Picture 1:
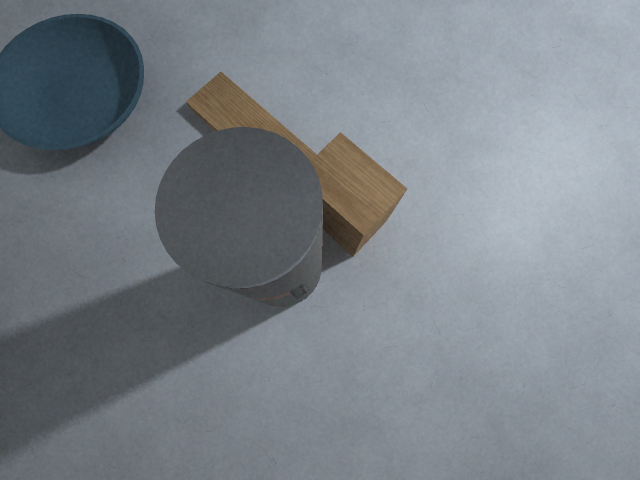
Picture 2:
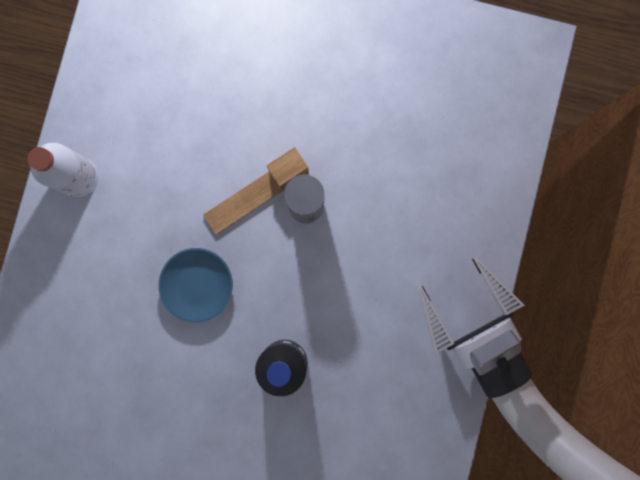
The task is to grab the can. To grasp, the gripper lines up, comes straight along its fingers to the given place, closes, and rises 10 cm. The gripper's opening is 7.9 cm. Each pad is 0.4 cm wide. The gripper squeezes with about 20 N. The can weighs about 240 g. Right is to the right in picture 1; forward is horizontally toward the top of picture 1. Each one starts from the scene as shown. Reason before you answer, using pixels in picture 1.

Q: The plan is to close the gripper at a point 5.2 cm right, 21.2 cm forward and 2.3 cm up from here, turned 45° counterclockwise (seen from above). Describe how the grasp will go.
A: Open fingertips: [172, 243] and [349, 253]
Their height above the table: 8.5 cm
Way in: clear.
The fingers overlap it by 2.2 cm from their tips.
Width at the pads: 5.1 cm
Once gripped, the pads press on it about 15° from head-on.
Weight: about 240 g
Center of mass: [268, 246]
The pads can hold that.
Answer: It's held firmly, and lifts cleanly.

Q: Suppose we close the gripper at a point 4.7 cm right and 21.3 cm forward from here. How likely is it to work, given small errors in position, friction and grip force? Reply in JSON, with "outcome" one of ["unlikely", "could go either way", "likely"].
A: Open fingertips: [211, 201] and [309, 316]
Their height above the table: 6.2 cm
Way in: clear.
The fingers overlap it by 1.9 cm from their tips.
Width at the pads: 4.9 cm
Once gripped, the pads press on it about 20° from head-on.
Weight: about 240 g
Center of mass: [268, 246]
The pads can hold that.
Answer: {"outcome": "likely"}
